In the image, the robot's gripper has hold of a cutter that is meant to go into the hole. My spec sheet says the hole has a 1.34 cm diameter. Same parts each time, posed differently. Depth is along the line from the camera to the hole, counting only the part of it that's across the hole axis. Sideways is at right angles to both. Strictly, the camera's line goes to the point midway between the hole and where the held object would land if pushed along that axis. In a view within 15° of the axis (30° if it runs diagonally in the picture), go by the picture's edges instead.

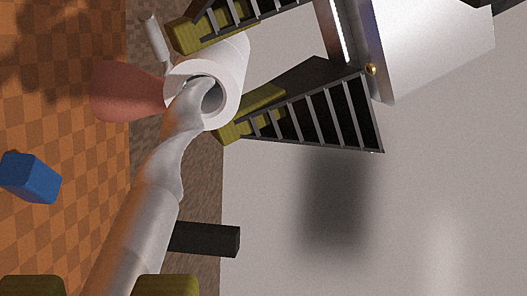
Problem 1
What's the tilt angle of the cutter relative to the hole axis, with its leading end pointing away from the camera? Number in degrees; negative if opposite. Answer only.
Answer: -7
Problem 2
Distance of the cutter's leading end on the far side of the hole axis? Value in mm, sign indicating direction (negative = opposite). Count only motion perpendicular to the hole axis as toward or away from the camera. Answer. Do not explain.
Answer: -4
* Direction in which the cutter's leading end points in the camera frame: [0.02, -0.58, 0.81]

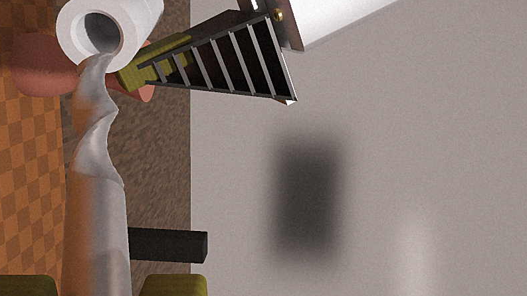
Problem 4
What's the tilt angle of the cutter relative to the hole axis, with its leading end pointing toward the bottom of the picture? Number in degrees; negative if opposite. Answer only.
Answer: -13
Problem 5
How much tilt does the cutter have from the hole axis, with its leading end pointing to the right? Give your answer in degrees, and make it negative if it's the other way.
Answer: -12
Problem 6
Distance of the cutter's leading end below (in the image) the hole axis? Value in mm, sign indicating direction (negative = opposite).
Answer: 5
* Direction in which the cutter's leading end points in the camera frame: [-0.29, -0.64, 0.71]

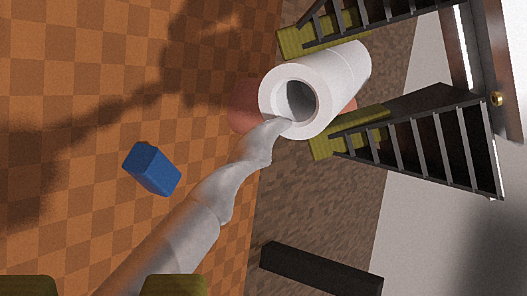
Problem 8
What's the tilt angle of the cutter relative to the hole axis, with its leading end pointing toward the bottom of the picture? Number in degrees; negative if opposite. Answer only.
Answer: -4
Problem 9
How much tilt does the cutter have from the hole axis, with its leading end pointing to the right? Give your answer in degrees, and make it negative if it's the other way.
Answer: -4
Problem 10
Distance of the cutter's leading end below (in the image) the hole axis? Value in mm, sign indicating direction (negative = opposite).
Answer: 8
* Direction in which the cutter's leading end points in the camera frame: [0.29, -0.43, 0.85]

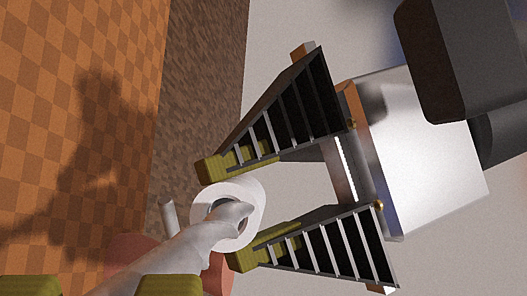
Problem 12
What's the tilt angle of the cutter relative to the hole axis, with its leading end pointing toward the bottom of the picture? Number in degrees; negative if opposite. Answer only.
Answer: -4
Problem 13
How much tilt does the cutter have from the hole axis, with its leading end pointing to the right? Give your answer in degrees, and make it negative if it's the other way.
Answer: 9
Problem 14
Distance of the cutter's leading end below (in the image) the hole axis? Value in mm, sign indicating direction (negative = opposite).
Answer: -2
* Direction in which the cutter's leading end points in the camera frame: [0.15, -0.09, 0.98]

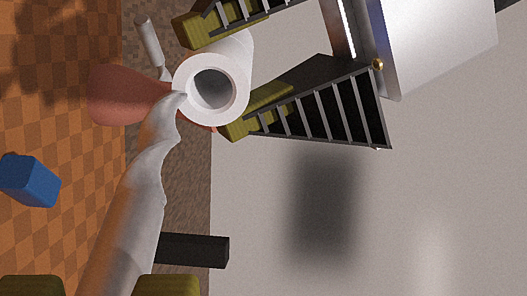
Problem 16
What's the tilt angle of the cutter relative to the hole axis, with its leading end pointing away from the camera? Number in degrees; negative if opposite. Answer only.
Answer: -3
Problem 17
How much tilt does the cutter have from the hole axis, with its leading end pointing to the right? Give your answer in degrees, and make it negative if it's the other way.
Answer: -4
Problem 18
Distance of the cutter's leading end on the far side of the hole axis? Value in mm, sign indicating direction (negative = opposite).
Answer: 7
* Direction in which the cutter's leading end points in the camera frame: [-0.08, -0.53, 0.84]

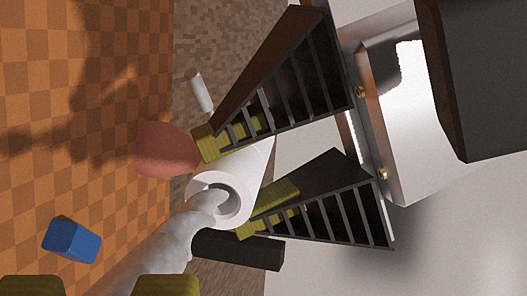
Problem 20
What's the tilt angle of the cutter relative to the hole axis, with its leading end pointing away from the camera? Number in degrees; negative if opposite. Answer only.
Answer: 19
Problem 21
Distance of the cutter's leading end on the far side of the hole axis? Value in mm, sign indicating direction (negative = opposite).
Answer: -3
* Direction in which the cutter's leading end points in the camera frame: [0.05, -0.15, 0.99]

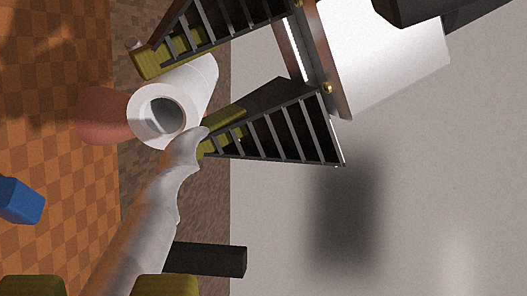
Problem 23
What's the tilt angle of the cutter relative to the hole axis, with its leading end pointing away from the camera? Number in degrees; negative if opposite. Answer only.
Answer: 3
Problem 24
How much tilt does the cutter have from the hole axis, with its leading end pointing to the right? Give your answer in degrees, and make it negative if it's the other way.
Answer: 1
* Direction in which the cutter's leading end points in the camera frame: [-0.01, -0.40, 0.92]

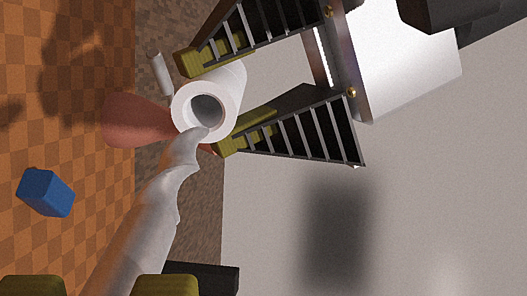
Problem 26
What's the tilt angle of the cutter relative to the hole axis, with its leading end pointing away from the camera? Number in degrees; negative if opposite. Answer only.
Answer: 0
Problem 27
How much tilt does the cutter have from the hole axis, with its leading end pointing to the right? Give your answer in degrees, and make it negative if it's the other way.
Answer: 0
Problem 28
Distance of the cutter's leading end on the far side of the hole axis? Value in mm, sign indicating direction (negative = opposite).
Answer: 0
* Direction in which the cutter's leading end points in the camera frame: [-0.01, -0.40, 0.92]
